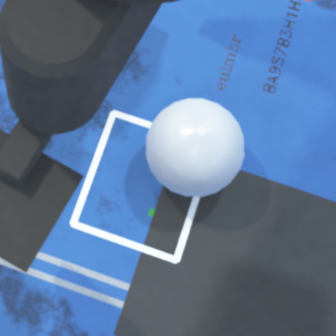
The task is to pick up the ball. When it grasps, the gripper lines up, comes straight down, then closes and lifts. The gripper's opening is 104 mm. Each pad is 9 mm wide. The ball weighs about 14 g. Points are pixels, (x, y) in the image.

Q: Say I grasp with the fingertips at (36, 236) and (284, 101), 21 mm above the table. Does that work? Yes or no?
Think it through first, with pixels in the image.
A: Way in: clear.
The fingers overlap it by 15 mm from their tips.
Width at the pads: 34 mm
Once gripped, the pads press on it about 10° from head-on.
Weight: about 14 g
Center of mass: (194, 147), 2 mm horizontally from the middle of where it's gripped
The pads can hold that.
Answer: Yes
